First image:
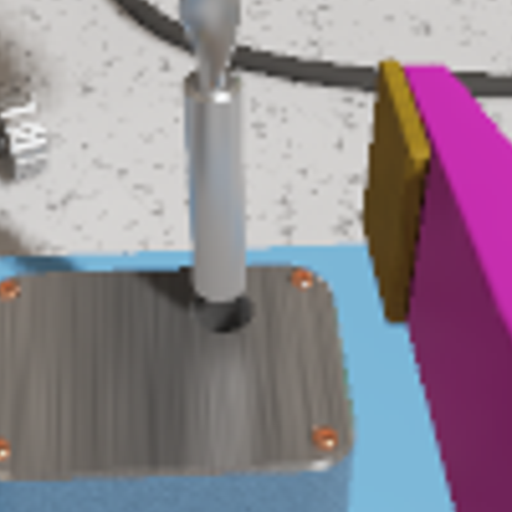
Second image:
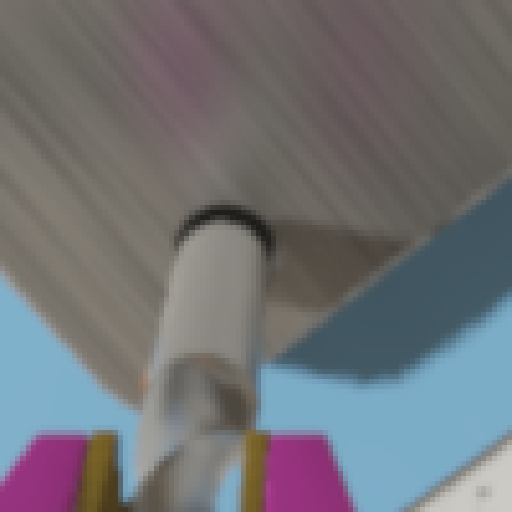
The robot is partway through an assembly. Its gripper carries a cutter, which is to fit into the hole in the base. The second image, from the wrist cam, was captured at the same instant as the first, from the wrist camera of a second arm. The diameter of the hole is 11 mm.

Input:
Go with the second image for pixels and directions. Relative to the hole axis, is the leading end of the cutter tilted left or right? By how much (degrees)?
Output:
Left, 1°
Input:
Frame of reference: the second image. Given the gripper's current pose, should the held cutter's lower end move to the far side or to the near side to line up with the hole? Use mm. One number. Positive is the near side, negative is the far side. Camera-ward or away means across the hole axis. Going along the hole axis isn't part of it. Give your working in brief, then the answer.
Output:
The second image: leading end at (222, 266), hole at (226, 256)
The first image: leading end at (220, 286), hole at (222, 309)
Let g be the gap along the axis, d the offset away from the second image's camera, and s the offset to the right in the second image
s ≈ -0.2 mm
In the second image it looks 1.1 mm out along the axis: 0.28 g + 0.96 d = 1.1
In the first image it looks 4.0 mm out along the axis: 0.7 g + 0.48 d + 0.53 s = 4.0
Solving: g = 6.4 mm, d = -0.7 mm
So: -0.7
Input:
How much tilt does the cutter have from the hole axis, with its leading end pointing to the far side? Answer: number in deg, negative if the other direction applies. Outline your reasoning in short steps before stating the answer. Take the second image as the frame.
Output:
If it were straight, the cutter would be seen about 16° from end-on
It's seen about 15° from end-on
Its tail end leans 16 - 15 = 1° to the near side, so its leading end points to the far side
So: +1
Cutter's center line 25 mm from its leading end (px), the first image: (215, 176)
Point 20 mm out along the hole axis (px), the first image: (222, 225)
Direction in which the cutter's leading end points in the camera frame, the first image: [0.08, 0.74, 0.67]
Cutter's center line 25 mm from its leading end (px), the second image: (211, 339)
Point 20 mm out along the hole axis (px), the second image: (214, 314)
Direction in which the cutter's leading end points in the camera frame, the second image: [-0.03, -0.42, 0.91]
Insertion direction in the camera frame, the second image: [-0.01, -0.44, 0.90]
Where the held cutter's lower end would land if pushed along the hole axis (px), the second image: (225, 249)
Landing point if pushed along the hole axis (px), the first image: (220, 311)
